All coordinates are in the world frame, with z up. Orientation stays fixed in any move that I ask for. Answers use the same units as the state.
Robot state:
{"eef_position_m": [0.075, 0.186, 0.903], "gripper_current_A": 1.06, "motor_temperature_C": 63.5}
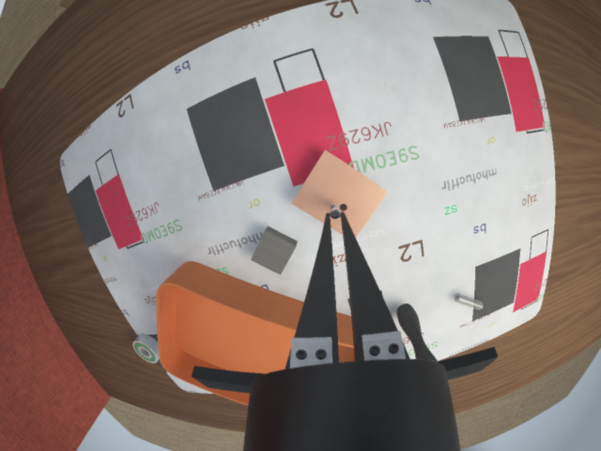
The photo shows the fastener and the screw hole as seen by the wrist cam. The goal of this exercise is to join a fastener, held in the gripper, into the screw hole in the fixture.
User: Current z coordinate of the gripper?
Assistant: 0.903
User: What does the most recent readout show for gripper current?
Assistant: 1.06 A
